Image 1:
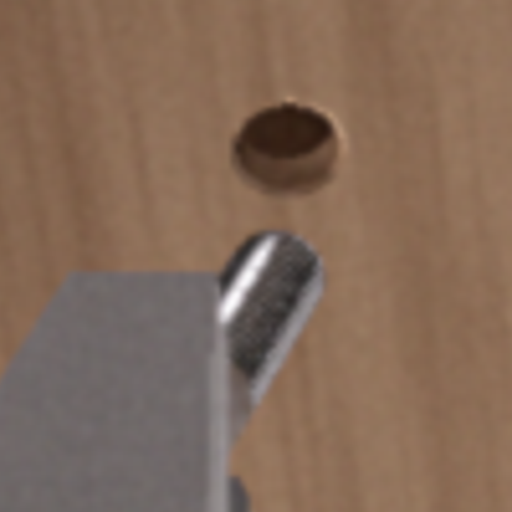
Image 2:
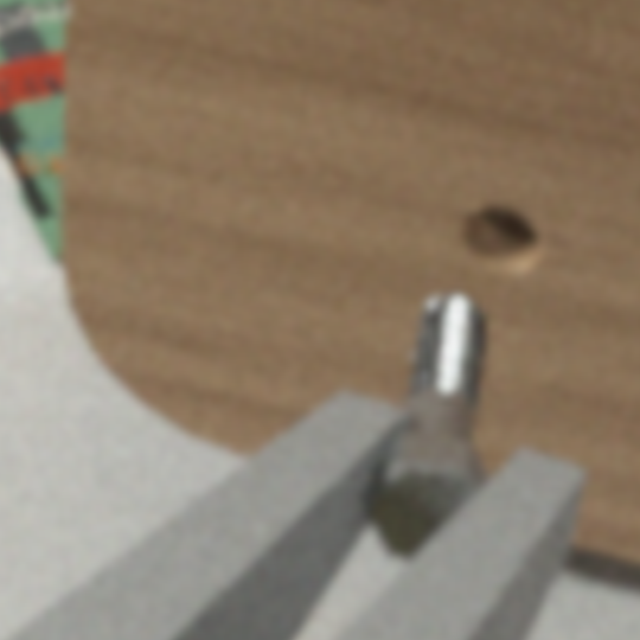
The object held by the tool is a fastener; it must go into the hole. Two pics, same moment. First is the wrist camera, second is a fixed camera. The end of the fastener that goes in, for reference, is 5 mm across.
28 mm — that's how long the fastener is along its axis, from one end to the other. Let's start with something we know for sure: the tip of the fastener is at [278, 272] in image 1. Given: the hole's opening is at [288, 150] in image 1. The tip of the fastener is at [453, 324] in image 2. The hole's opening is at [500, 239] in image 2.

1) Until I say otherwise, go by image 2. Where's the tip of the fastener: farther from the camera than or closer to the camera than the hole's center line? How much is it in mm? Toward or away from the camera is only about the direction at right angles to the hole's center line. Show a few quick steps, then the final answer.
Image 2: tip at [453, 324], hole at [500, 239]
Image 1: tip at [278, 272], hole at [288, 150]
Let g be the gap along the axis, d the offset away from image 2's camera, and s the offset to the right in image 2
s ≈ -0.4 mm
In image 2 it looks 6.9 mm out along the axis: 0.69 g + 0.73 d = 6.9
In image 1 it looks -0.7 mm across the axis (right is positive): 0.98 d + 0.2 s = -0.7
Solving: g = 10.7 mm, d = -0.6 mm
Final answer: 0.6 mm closer
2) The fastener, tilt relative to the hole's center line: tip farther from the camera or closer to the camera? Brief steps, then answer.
Tip at [453, 324]
20 mm back along its center line: [435, 461]
If it were straight, that would be at [365, 508]
The difference has a component of 60.7 px closer to the camera
At about 10.22 px/mm, that's 60.7 / 10.22 = 5.9 mm
Its rear end leans asin(5.9 / 20) = 17° that way, so its tip points farther from the camera
Final answer: farther
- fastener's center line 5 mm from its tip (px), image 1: [252, 314]
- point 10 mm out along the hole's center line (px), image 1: [293, 259]
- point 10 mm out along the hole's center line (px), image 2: [458, 326]
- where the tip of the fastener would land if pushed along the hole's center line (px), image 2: [498, 230]
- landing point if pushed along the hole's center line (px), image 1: [274, 155]
